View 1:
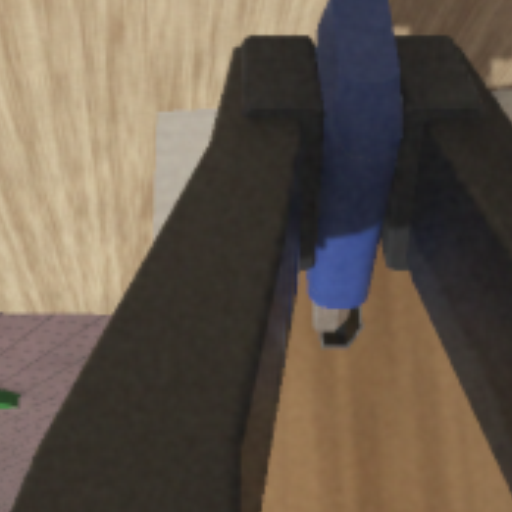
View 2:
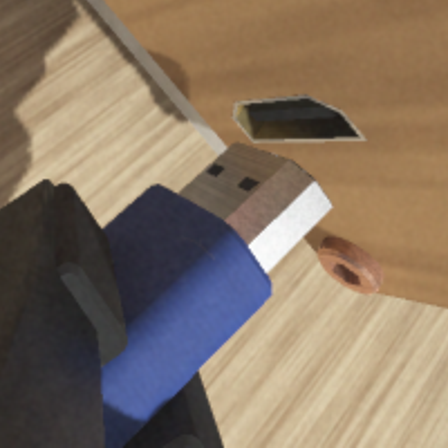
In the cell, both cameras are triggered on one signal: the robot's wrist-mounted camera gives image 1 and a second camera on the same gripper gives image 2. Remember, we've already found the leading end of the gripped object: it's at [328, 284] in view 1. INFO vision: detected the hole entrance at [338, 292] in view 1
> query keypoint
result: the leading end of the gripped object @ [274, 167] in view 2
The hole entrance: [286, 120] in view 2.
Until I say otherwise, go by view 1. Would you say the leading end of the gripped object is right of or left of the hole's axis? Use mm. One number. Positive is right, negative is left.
-1

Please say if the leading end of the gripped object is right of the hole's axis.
no

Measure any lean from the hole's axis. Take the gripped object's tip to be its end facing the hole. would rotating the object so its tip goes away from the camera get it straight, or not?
yes

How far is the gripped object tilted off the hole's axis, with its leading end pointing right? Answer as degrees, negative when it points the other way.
-6
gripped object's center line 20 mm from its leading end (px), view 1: [341, 192]
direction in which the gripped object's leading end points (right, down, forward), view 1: [0.00, 0.65, 0.76]
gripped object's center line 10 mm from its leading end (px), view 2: [200, 236]
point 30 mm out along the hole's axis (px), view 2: [113, 396]
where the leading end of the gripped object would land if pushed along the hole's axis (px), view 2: [297, 130]
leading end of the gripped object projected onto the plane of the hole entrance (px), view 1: [329, 295]

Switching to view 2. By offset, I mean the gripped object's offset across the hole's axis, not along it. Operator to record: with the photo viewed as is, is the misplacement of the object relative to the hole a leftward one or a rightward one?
Rightward

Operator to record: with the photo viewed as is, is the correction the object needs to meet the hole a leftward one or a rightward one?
Leftward
